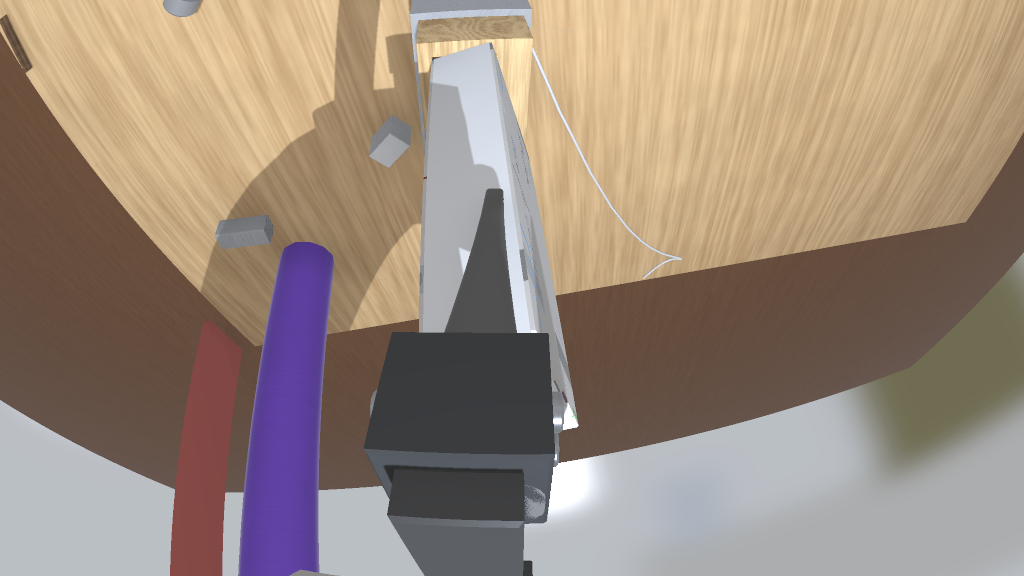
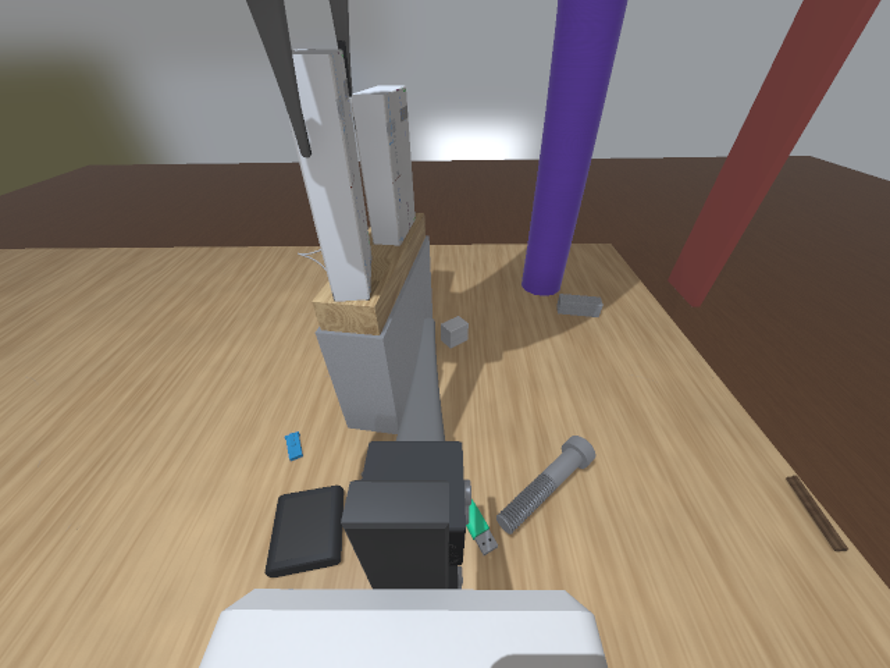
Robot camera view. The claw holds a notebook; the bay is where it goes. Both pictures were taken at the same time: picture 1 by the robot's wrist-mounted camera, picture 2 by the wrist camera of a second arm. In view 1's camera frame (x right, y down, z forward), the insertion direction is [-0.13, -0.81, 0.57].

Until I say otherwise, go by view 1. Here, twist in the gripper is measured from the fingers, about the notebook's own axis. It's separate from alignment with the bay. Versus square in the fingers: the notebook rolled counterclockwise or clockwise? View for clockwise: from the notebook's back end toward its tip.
counterclockwise
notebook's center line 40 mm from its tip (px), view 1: (490, 170)

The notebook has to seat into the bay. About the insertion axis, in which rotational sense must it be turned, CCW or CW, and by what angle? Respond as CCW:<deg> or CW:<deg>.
CW:17

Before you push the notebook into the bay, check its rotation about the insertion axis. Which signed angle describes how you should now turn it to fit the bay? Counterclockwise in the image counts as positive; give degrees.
-17°
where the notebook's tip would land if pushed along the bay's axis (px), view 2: (354, 278)
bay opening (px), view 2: (366, 276)

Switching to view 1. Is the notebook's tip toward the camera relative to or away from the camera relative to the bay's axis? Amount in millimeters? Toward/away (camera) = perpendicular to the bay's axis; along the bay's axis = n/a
toward, 3.3 mm

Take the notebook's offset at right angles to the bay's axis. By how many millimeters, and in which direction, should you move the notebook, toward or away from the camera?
3.3 mm away from the camera
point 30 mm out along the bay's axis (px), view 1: (470, 162)
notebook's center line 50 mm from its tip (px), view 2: (341, 209)
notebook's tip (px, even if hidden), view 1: (484, 110)
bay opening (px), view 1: (466, 118)
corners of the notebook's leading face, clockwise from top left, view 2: (342, 258), (371, 257), (369, 299), (334, 301)

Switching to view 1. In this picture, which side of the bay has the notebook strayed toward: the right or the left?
It has strayed toward the right.

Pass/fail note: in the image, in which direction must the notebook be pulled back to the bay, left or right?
Left
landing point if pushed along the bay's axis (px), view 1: (483, 109)

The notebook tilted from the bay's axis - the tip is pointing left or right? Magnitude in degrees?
right, 2°
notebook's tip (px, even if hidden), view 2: (354, 277)

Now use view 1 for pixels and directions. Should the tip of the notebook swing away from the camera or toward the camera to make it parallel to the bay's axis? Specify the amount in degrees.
toward, 1°
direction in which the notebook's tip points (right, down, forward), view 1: [-0.10, -0.81, 0.58]
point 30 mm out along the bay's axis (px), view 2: (359, 238)
